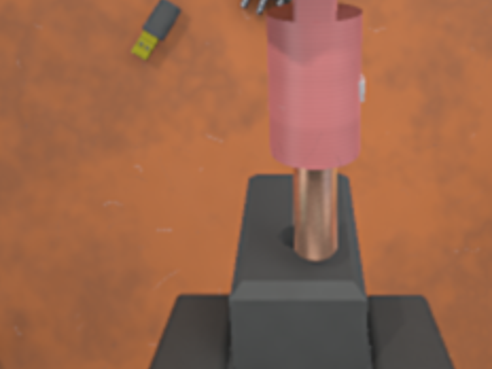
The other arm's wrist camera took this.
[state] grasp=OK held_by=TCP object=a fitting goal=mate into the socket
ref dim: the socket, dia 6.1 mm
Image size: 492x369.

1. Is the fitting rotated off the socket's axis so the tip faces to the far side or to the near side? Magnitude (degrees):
Near side, 1°
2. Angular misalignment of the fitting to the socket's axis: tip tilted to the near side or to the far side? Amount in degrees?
Near side, 1°
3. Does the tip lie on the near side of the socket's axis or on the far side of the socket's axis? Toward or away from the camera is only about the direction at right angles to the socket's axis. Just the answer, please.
Near side
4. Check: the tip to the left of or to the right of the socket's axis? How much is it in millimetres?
Right, 1.9 mm
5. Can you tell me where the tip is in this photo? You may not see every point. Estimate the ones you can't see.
[315, 248]
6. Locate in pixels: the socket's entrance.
[300, 236]
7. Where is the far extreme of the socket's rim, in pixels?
[300, 224]
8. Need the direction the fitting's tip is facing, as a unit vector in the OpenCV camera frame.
[0.03, 0.95, 0.31]
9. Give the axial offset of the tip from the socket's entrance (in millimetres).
2.5 mm
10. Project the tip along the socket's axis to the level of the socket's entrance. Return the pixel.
[315, 264]
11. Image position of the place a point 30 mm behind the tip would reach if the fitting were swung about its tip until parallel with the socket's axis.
[311, 25]
